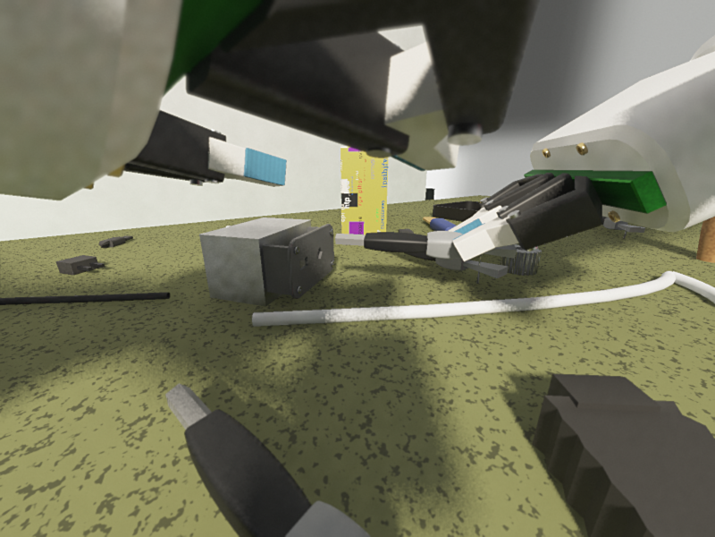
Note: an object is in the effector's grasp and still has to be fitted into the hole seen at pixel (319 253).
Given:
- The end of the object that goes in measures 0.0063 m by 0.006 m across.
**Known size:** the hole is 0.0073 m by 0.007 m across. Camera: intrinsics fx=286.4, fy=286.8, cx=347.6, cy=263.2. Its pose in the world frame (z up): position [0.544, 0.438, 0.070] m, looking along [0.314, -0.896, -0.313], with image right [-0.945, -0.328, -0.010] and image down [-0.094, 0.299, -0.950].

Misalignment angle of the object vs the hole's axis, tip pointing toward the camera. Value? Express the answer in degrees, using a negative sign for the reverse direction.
6

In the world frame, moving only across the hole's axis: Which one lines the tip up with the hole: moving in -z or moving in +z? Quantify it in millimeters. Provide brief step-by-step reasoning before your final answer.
Move down in the image ≈ 9.3 mm, along [0.00, 0.28, -0.96]
Move away from the camera ≈ 2.4 mm, along [0.00, -0.96, -0.28]
z: 9.3 × -0.96 + 2.4 × -0.28 = -9.6 mm
Final answer: -z, 9.6 mm

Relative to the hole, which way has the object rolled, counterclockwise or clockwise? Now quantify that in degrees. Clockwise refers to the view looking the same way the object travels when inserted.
Can't tell exactly from this view: probably between 2° counterclockwise and 46° counterclockwise. A closer look or another angle would help.

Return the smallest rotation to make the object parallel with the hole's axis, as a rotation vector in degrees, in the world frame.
[0, 0, -6]

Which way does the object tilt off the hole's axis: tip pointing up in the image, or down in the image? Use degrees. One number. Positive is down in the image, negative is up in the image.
1

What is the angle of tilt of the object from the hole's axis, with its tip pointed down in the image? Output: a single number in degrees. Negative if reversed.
1

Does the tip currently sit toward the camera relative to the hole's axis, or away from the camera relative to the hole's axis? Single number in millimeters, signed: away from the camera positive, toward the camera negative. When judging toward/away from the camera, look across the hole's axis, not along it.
-2.4

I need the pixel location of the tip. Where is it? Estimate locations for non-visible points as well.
(336,239)

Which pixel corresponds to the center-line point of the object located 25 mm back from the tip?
(379,241)

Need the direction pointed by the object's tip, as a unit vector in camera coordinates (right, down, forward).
[-0.97, -0.07, 0.21]

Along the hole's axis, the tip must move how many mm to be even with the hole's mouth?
11.1 mm

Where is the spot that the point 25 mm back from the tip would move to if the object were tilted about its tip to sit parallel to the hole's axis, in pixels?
(378,242)

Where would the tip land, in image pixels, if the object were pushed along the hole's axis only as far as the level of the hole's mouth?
(319,237)

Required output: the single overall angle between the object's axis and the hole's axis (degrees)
6°
